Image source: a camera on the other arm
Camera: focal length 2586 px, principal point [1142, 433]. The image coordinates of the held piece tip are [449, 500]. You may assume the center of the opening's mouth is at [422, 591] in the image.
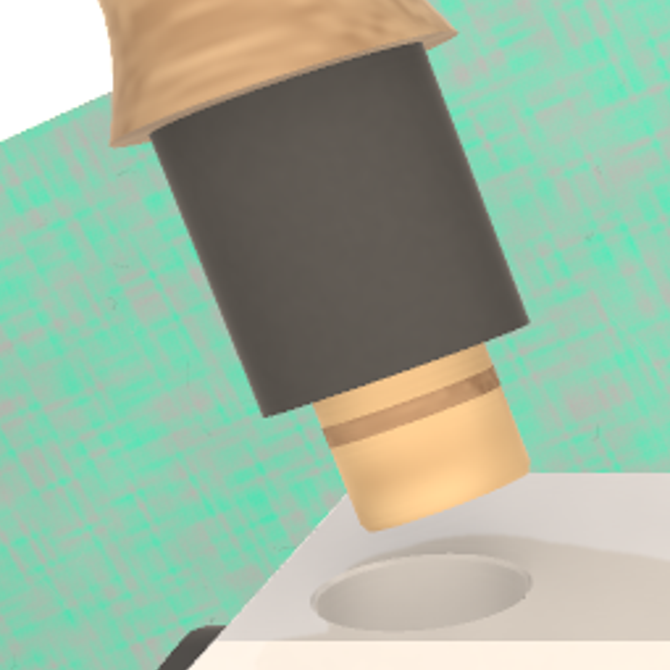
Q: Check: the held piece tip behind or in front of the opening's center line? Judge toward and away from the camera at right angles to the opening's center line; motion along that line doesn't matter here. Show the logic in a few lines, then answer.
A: Leading end at [449, 500], opening at [422, 591]
Gap along the axis ≈ 3.2 mm
Pushed straight in, it lands at [454, 555]
Its miss has a component of 32.1 px away from the viewer
Scale that way ≈ 6.25 px/mm
Offset = 32.1 / 6.25 = 5.1 mm
So: Behind

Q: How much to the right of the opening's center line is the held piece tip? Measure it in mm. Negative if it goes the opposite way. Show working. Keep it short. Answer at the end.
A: Leading end at [449, 500], opening at [422, 591]
Gap along the axis ≈ 3.2 mm
Pushed straight in, it lands at [454, 555]
Its miss has a component of 34.4 px to the right
Scale that way ≈ 18.98 px/mm
Offset = 34.4 / 18.98 = 1.8 mm
So: 1.8

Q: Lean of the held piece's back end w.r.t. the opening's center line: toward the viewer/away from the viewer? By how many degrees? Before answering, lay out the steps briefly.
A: If it were straight, the held piece would be seen about 72° from end-on
It's seen about 85° from end-on
Its back end leans 85 - 72 = 13° away from the viewer, so its leading end points toward the viewer
So: Away, 13 deg

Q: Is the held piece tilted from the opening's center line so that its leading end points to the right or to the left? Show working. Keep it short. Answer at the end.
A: Leading end at [449, 500]
20 mm back along its center line: [313, 157]
If it were straight, that would be at [418, 143]
The difference has a component of 106.8 px to the left
At about 19.46 px/mm, that's 106.8 / 19.46 = 5.5 mm
Its back end leans asin(5.5 / 20) = 16° that way, so its leading end points to the right
So: Right
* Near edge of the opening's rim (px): [425, 628]
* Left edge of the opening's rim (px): [315, 601]
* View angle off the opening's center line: 70 deg
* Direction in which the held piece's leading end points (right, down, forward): [0.33, 0.93, 0.15]
